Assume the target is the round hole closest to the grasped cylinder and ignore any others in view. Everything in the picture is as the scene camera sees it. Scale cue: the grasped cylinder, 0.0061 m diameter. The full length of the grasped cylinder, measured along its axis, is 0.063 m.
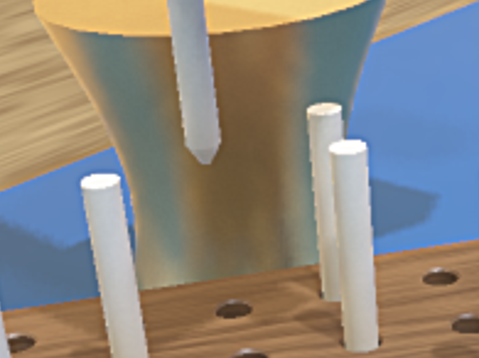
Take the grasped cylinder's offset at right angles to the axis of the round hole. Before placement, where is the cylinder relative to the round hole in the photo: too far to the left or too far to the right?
It's too far to the left.
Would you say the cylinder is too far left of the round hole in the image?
Yes
